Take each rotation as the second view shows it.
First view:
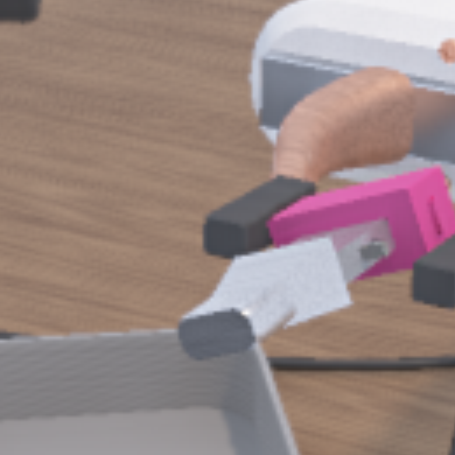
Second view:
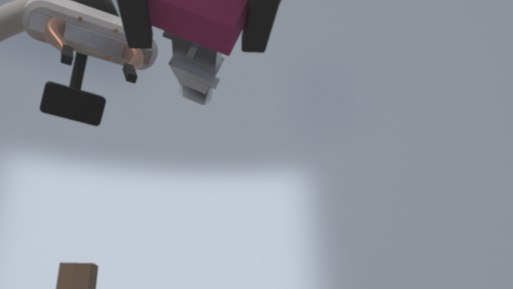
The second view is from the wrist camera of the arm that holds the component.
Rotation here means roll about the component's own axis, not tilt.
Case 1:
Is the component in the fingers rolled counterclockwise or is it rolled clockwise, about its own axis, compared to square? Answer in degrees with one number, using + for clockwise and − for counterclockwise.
23.0
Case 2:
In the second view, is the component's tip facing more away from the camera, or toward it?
Away
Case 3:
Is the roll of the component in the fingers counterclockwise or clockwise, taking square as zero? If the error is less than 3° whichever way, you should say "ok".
Clockwise
